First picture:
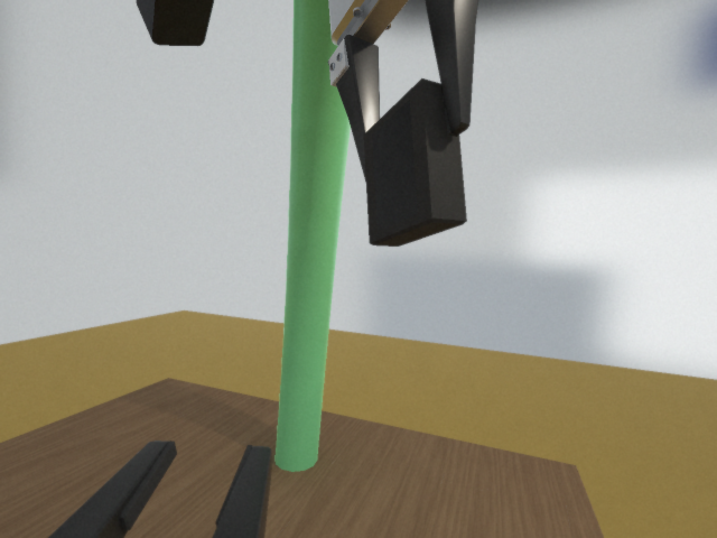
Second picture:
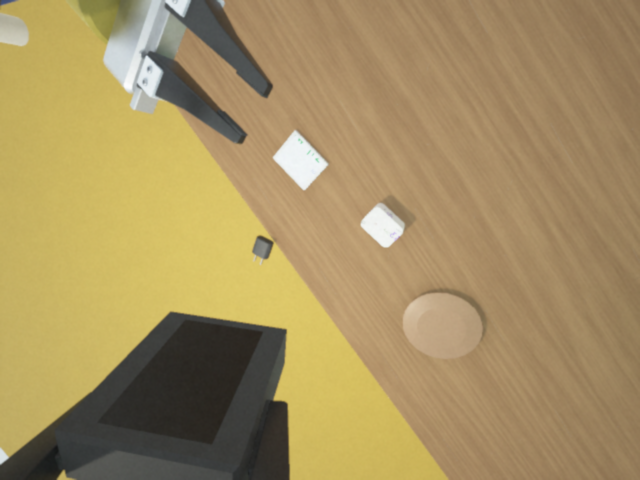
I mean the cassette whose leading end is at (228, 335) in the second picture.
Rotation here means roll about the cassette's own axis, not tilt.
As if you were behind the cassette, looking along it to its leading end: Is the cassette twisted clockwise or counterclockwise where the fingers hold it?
Clockwise
